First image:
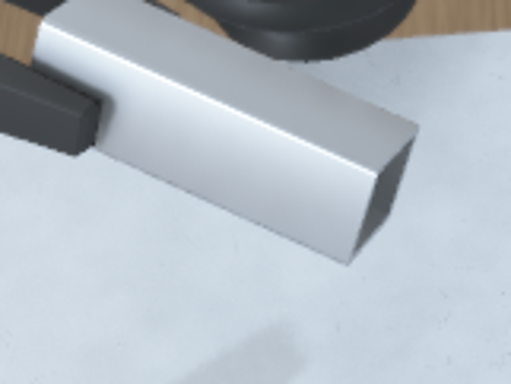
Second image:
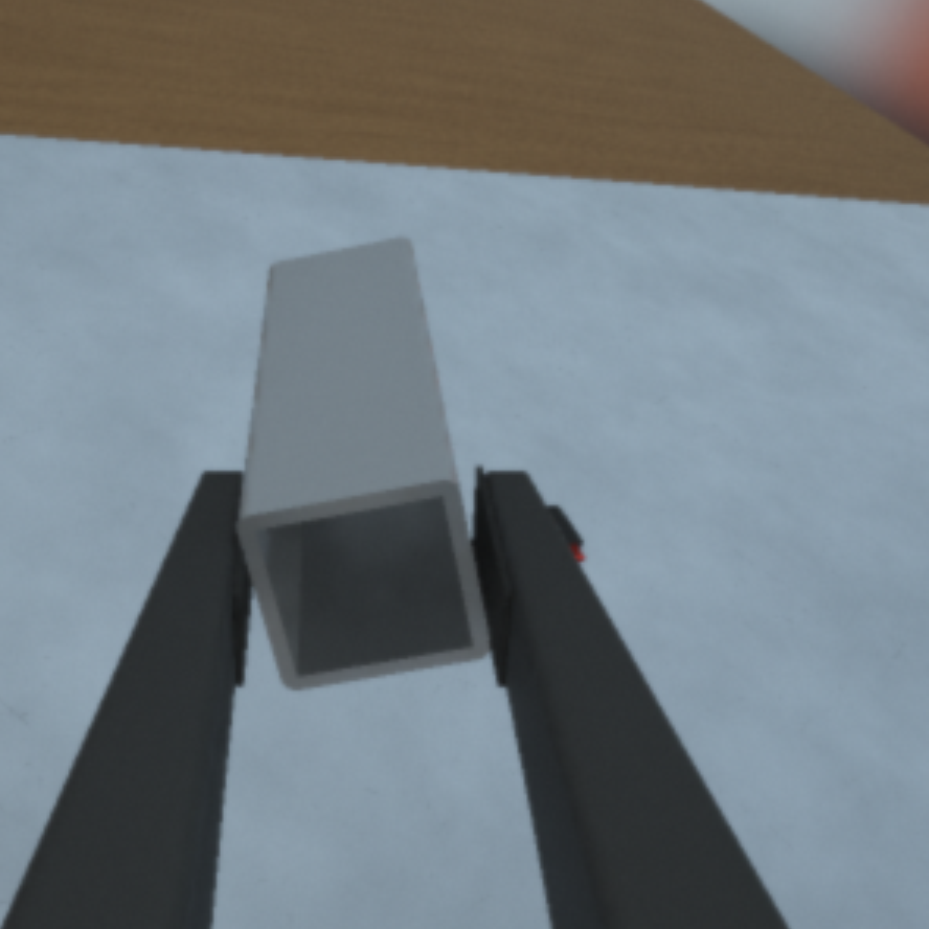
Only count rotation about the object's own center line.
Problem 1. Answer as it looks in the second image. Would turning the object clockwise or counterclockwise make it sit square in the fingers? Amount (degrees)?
Clockwise, 12°
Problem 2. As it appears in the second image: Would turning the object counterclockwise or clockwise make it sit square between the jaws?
Clockwise
